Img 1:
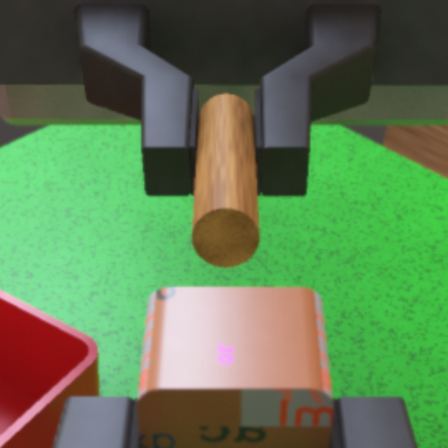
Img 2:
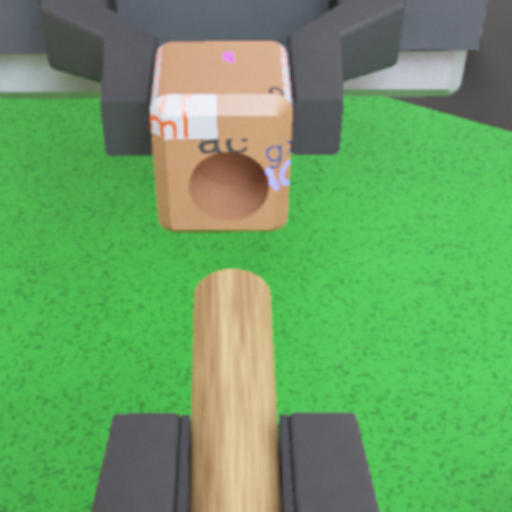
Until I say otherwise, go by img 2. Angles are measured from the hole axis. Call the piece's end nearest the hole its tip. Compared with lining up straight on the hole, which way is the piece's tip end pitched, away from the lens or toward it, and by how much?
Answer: Toward the lens, 5°

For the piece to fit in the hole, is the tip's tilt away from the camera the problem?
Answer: No
